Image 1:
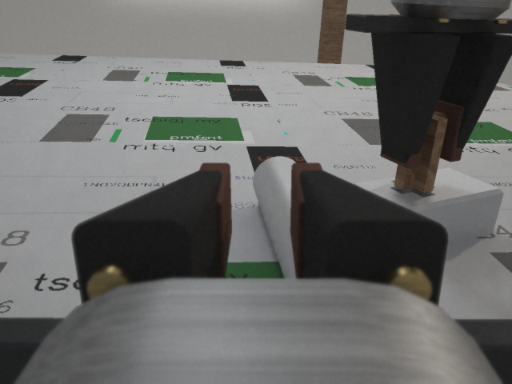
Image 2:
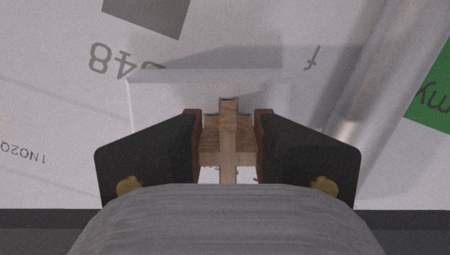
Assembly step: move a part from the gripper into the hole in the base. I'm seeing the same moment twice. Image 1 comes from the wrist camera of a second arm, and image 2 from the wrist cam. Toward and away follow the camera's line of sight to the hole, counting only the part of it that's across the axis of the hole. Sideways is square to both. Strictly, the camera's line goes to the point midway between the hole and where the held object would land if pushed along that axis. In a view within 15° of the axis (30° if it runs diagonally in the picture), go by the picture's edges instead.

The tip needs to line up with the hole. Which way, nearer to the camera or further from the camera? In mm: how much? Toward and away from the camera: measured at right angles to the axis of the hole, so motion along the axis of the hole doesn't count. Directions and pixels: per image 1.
0 mm
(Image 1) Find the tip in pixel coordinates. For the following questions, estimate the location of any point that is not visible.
(413, 185)
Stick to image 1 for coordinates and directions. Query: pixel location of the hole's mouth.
(412, 187)
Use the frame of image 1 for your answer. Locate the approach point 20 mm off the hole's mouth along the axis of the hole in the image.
(420, 148)
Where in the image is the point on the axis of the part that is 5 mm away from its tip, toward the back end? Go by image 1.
(415, 176)
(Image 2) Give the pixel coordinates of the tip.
(228, 122)
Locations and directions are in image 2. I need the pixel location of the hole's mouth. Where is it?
(228, 121)
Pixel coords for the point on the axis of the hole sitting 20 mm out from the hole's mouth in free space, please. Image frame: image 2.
(228, 139)
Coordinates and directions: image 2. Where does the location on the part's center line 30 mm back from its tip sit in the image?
(227, 151)
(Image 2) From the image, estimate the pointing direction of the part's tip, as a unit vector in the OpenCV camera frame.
[0.02, -0.35, 0.94]
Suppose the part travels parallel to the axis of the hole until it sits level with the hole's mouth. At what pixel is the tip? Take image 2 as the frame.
(228, 121)
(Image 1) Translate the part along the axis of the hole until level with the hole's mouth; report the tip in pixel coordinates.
(412, 187)
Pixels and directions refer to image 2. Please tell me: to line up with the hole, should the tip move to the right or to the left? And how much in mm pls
0 mm
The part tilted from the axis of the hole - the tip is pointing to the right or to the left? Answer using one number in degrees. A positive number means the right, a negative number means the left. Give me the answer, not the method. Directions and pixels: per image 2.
0
